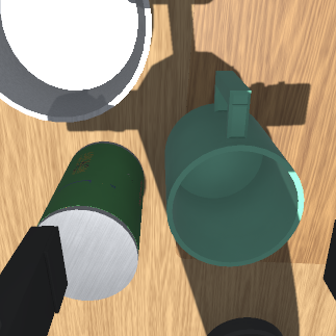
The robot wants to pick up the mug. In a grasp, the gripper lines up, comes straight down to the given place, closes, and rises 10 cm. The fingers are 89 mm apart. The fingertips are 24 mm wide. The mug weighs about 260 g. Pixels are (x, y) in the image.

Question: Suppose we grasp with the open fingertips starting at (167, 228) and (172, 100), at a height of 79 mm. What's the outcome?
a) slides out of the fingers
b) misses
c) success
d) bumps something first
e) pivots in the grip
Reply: d
